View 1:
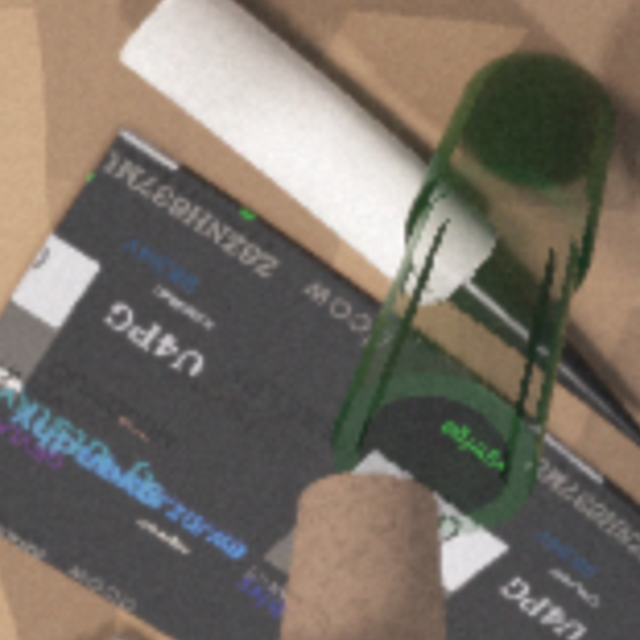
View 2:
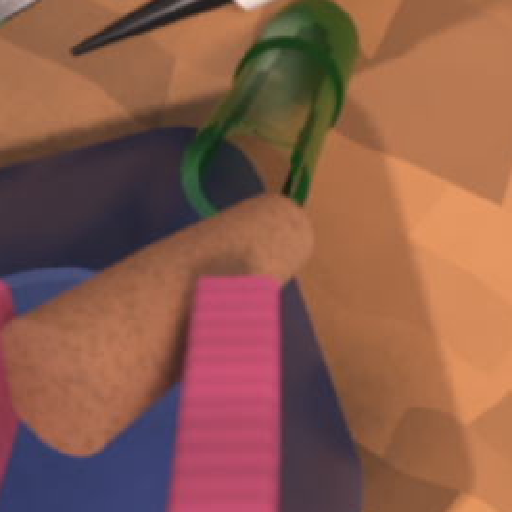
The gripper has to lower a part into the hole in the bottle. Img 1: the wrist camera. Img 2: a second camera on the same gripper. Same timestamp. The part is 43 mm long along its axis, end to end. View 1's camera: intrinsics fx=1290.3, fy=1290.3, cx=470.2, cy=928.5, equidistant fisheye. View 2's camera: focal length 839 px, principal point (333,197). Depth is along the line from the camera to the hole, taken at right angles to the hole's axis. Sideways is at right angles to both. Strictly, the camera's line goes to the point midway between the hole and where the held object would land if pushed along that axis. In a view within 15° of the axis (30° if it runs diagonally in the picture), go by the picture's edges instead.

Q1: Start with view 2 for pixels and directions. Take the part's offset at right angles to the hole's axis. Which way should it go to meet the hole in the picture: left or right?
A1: Left

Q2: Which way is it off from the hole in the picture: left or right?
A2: Right
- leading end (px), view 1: (369,505)
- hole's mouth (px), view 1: (433,458)
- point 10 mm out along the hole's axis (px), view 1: (415,520)
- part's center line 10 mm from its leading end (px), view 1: (364,609)
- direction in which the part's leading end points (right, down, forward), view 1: [0.01, -0.99, 0.15]
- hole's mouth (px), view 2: (244,179)
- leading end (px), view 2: (277,232)
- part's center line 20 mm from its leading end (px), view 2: (189,292)
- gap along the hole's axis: 1.7 cm
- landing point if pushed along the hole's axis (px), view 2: (294,183)
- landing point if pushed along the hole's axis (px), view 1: (406,393)

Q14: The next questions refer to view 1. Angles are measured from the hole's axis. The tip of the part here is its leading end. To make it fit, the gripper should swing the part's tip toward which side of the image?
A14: Right

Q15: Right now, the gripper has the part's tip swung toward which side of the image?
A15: Left
